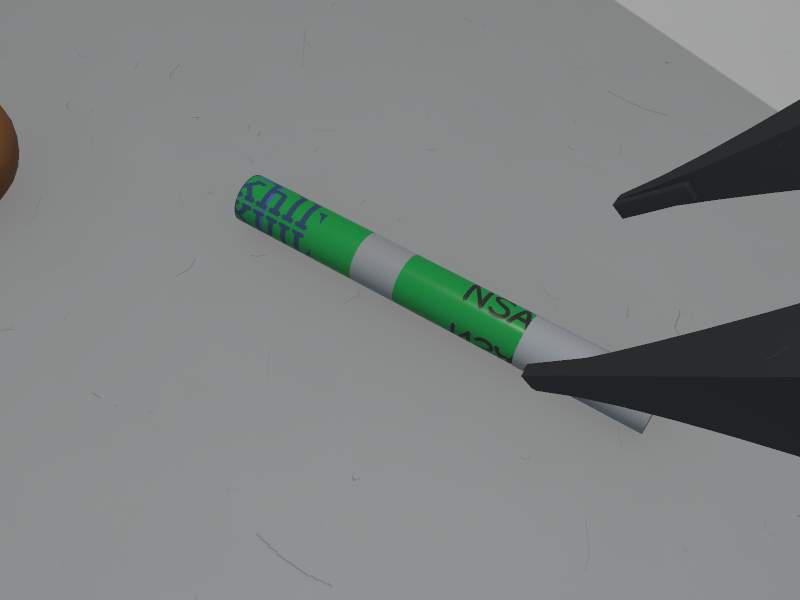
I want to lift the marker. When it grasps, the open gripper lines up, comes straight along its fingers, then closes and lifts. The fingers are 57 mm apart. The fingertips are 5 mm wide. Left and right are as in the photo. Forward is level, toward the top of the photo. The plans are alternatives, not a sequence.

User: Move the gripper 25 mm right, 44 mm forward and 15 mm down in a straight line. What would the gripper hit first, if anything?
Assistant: Nothing

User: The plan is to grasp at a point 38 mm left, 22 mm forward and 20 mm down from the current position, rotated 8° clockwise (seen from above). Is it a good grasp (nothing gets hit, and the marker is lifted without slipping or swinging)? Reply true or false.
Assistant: false

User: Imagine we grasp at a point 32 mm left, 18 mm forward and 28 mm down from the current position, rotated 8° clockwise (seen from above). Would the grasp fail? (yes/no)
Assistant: no

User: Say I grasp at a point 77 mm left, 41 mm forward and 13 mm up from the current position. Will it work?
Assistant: No.

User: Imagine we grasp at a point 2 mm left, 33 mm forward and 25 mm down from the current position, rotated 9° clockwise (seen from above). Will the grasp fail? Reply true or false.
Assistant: true

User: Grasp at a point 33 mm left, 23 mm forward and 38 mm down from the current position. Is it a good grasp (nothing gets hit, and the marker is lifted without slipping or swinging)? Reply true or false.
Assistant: false
